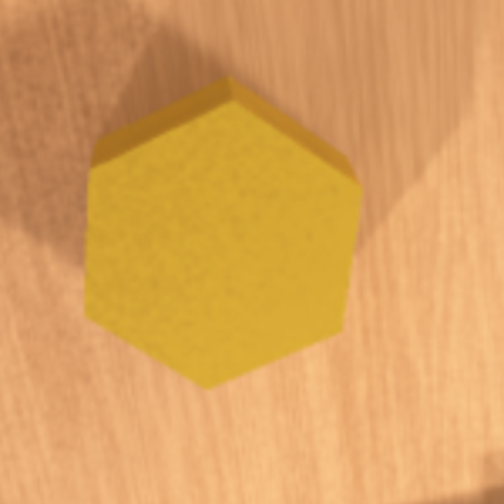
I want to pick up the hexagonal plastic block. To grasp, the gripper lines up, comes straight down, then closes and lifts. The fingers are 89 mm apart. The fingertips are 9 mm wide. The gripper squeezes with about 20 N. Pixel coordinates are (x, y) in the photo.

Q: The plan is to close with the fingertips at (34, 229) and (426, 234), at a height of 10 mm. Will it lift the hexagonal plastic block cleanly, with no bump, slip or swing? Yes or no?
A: Yes
